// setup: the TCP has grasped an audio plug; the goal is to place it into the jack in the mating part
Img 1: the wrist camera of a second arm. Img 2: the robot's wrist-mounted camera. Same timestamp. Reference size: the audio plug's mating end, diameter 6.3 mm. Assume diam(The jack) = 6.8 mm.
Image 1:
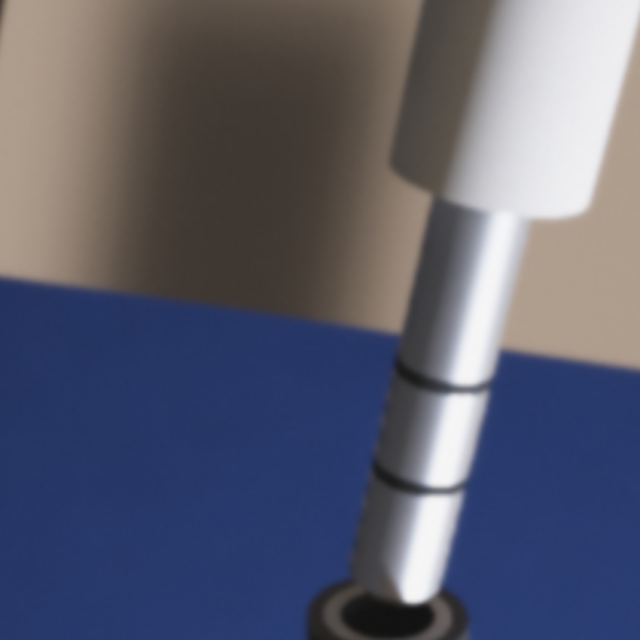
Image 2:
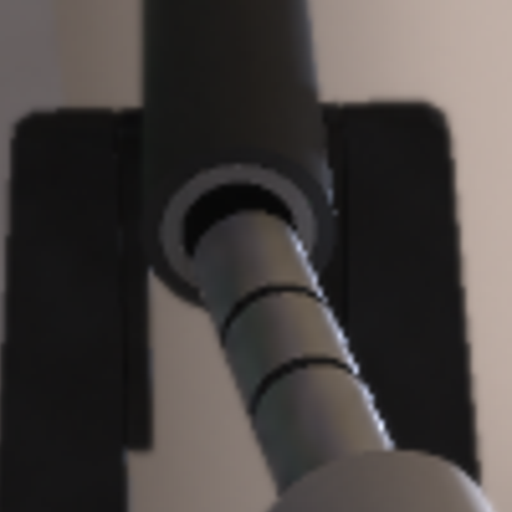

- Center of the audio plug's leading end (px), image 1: (391, 587)
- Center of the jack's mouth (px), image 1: (387, 615)
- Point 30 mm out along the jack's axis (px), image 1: (397, 208)
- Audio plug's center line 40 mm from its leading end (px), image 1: (525, 19)
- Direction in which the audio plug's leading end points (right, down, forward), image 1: [-0.15, 0.88, 0.46]
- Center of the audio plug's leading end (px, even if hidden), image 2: (243, 252)
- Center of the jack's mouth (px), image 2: (238, 232)
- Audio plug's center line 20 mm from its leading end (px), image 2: (323, 443)
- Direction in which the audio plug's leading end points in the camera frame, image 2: [-0.19, -0.47, 0.86]
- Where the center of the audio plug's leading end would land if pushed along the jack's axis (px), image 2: (241, 232)
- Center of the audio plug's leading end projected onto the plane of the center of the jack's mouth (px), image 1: (390, 615)

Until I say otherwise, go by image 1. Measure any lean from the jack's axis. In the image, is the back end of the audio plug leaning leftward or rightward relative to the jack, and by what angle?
Rightward, 10°

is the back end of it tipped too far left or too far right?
right

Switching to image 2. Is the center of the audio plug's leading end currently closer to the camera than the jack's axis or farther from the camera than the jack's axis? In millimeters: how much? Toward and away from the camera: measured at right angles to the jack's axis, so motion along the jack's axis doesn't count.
0.0 mm

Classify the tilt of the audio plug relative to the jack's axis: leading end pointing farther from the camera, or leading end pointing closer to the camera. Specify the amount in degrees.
Closer, 1 deg
